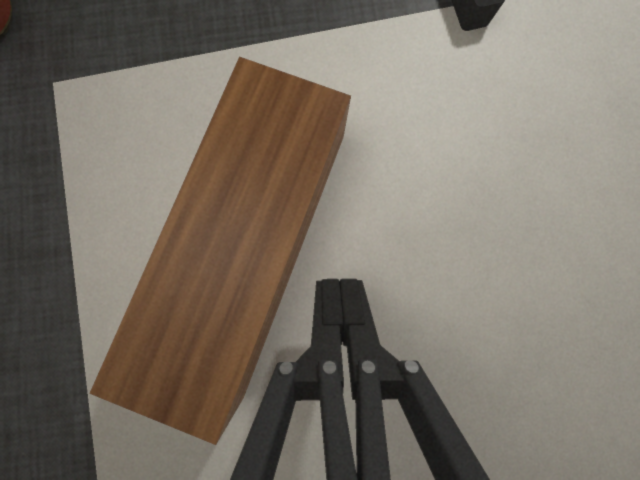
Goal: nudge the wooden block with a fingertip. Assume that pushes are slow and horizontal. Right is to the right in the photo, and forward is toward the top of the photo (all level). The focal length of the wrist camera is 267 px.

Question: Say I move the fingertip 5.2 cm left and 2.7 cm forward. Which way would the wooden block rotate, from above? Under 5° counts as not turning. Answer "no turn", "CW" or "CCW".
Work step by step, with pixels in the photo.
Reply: The push goes from (338, 290) to (239, 238).
In the photo, it goes mostly left.
The center of mass is at (241, 240). Projected to the push's height, it's at (237, 238).
The push's line passes through the center of mass.
Pushing left, through the center of mass, slides it with almost no turn.
Answer: no turn
